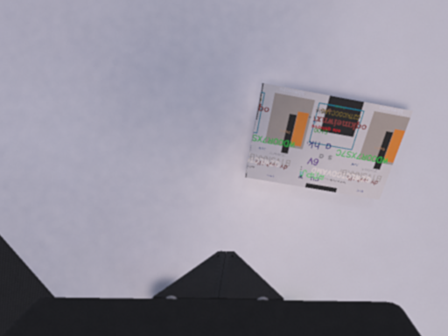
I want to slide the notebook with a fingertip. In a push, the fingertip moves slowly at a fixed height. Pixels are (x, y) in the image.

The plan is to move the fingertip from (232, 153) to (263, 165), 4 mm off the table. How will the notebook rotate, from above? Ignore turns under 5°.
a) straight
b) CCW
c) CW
b
